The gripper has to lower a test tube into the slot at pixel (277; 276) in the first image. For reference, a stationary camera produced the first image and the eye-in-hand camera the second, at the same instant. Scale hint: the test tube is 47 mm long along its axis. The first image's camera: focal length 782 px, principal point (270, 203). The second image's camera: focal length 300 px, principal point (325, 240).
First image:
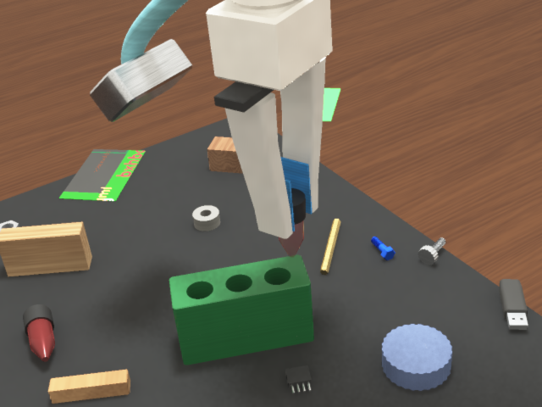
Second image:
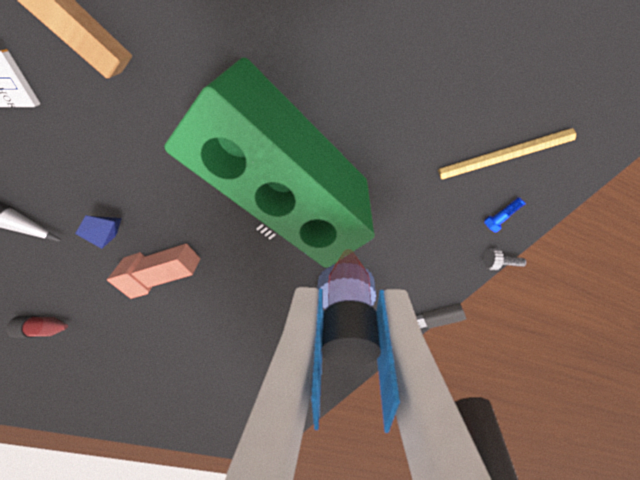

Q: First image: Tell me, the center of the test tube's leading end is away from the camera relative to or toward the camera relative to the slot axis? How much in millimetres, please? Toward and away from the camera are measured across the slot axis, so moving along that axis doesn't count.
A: away, 9.5 mm

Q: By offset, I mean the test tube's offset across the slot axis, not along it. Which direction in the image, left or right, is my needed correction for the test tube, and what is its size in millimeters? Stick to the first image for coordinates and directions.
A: Left, 10.6 mm

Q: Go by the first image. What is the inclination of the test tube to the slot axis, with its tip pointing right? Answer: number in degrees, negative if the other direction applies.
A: -2
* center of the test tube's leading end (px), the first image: (291, 255)
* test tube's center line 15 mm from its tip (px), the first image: (291, 237)
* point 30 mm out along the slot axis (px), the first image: (274, 239)
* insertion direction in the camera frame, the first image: [0.08, 0.82, 0.57]
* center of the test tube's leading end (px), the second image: (348, 252)
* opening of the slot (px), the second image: (318, 234)
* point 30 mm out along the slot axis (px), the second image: (313, 283)
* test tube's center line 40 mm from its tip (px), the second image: (350, 333)
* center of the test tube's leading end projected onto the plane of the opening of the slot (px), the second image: (347, 239)
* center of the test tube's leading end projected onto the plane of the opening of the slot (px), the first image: (292, 265)
